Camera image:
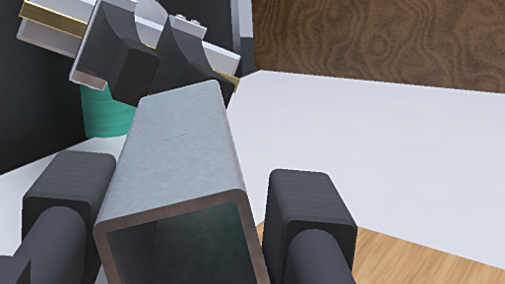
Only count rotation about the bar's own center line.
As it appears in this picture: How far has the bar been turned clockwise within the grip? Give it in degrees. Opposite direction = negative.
-19.1
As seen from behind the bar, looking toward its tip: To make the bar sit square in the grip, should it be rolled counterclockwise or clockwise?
clockwise
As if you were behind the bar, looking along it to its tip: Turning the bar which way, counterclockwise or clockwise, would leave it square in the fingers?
clockwise
